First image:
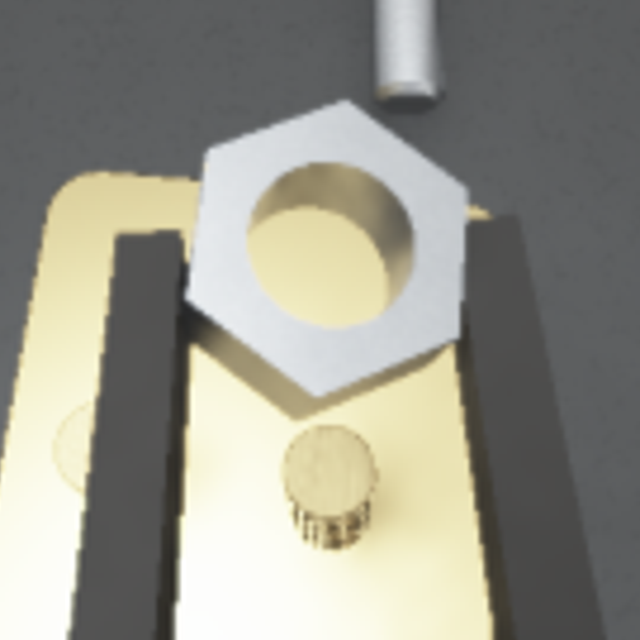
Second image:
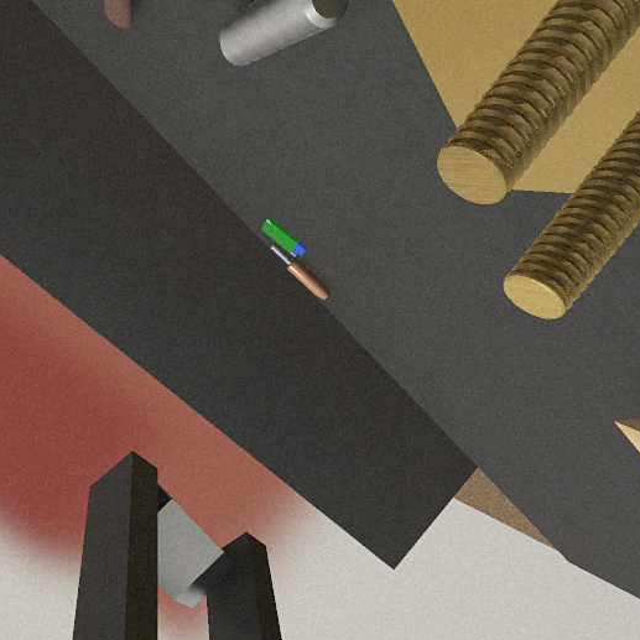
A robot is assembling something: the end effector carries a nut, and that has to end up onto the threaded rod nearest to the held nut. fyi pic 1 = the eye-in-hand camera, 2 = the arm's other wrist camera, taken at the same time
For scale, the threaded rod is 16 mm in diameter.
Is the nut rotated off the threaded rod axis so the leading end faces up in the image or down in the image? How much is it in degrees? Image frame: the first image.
0.4° up
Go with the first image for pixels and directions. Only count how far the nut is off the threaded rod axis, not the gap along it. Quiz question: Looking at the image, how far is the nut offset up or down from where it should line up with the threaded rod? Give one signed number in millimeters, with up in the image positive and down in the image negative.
+5.8 mm
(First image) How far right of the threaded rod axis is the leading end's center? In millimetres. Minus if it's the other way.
-1.4
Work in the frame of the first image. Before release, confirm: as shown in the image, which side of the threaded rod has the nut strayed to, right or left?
Left
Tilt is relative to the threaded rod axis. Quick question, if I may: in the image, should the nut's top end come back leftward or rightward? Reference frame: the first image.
It should come back 9.8° leftward.
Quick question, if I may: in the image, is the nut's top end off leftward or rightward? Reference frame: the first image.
It is off 9.8° rightward.
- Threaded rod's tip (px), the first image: (328, 470)
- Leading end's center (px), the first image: (310, 282)
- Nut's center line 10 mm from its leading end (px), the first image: (325, 253)
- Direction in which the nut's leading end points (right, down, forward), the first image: [-0.15, 0.35, 0.93]
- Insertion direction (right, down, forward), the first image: [0.02, 0.36, 0.93]
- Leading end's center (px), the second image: (190, 516)
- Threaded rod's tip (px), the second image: (469, 178)
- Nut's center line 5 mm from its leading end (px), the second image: (173, 532)
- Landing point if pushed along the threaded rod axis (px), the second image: (451, 184)
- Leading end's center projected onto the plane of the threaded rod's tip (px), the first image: (320, 435)
